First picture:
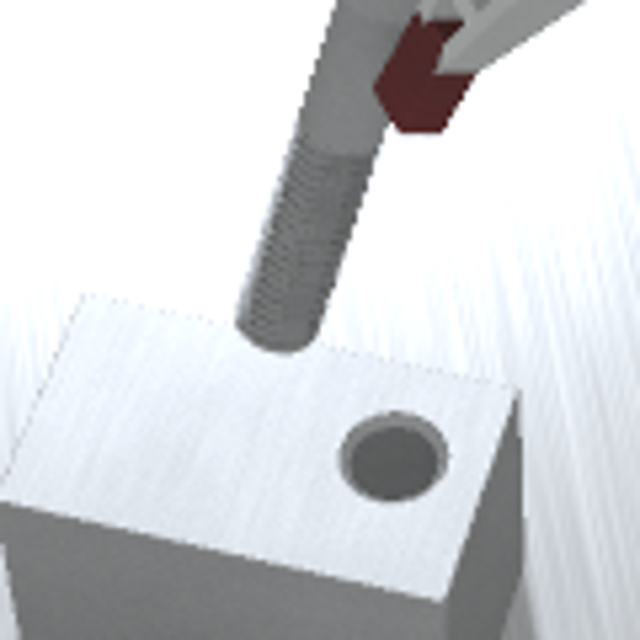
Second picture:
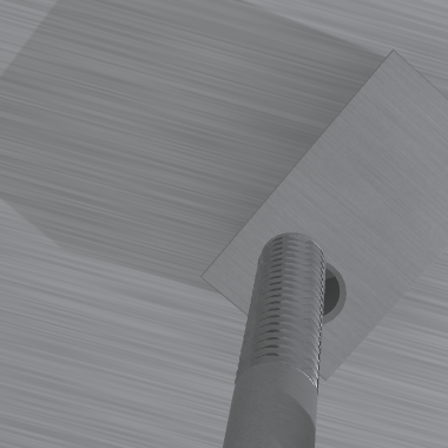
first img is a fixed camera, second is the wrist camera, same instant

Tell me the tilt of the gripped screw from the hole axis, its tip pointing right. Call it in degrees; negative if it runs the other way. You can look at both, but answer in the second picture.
-1
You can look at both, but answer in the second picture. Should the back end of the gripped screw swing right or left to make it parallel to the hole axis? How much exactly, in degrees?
Left, 1 degree
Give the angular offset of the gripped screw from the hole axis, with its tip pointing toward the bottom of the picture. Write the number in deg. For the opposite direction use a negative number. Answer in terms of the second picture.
-19
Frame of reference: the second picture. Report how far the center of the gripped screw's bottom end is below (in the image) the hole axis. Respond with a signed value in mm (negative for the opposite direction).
-16
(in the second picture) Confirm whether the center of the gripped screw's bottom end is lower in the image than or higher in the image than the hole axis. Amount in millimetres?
Higher, 16 mm
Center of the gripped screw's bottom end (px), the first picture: [275, 324]
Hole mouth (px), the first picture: [393, 457]
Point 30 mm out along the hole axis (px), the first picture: [385, 335]
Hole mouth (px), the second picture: [311, 292]
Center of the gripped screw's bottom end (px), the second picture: [292, 260]
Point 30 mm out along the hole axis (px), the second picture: [299, 327]
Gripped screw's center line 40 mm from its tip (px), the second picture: [274, 404]
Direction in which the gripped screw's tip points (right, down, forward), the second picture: [-0.01, -0.51, 0.86]
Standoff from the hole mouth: 42 mm
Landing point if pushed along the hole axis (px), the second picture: [311, 225]
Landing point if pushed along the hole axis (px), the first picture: [293, 497]
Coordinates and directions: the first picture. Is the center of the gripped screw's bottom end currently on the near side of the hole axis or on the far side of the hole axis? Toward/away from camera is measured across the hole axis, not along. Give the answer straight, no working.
Near side
